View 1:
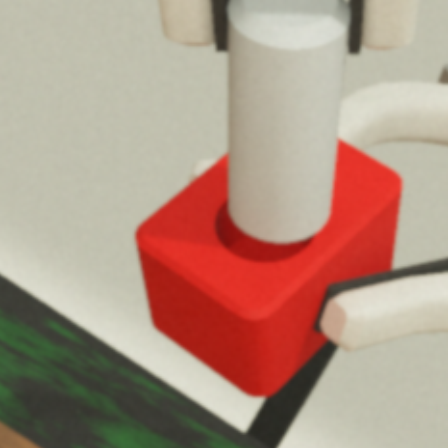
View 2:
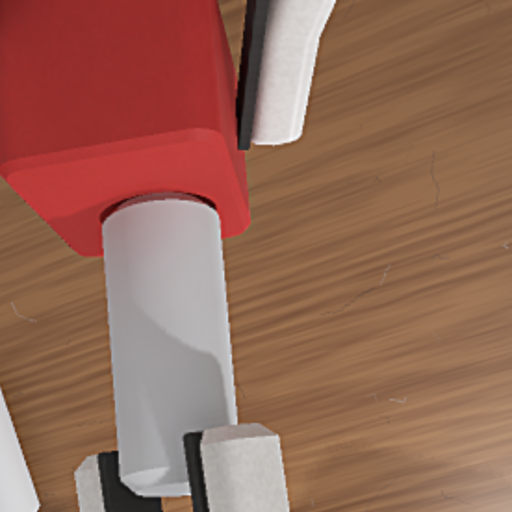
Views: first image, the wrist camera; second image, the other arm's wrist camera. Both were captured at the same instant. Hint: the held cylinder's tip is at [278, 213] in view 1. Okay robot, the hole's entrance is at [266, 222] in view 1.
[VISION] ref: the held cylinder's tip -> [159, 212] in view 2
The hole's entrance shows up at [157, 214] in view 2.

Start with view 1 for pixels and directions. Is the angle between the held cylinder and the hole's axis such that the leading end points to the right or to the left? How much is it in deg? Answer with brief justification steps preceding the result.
Leading end at [278, 213]
30 mm back along its center line: [286, 63]
If it were straight, that would be at [276, 71]
The difference has a component of 10.8 px to the right
At about 6.91 px/mm, that's 10.8 / 6.91 = 1.6 mm
Its rear end leans asin(1.6 / 30) = 3° that way, so its leading end points to the left
So: Left, 3°
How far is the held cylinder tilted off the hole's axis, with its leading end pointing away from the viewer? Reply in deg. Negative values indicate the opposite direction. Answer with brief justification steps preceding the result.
If it were straight, the held cylinder would be seen about 42° from end-on
It's seen about 46° from end-on
Its rear end leans 46 - 42 = 4° away from the viewer, so its leading end points toward the viewer
So: -4
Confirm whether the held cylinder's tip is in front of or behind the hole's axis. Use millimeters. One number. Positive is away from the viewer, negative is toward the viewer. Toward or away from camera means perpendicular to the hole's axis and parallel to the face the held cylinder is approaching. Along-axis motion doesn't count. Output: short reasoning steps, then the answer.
View 1: leading end at [278, 213], hole at [266, 222]
View 2: leading end at [159, 212], hole at [157, 214]
Let g be the gap along the axis, d the offset away from view 1's camera, and s the offset to the right in view 1
s ≈ 2.2 mm
In view 1 it looks 1.4 mm out along the axis: 0.67 g + 0.74 d - 0.01 s = 1.4
In view 2 it looks -0.3 mm out along the axis: 0.94 g - 0.21 d - 0.26 s = -0.3
Solving: g = 0.6 mm, d = 1.4 mm
So: 1.4
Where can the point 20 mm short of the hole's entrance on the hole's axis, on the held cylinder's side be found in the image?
[262, 133]
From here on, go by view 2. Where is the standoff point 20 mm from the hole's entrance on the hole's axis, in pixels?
[169, 347]
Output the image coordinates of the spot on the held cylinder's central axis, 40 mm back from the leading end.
[181, 484]
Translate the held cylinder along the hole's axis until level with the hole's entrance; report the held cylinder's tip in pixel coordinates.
[159, 207]
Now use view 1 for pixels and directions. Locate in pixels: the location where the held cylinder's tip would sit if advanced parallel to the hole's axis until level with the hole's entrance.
[278, 216]
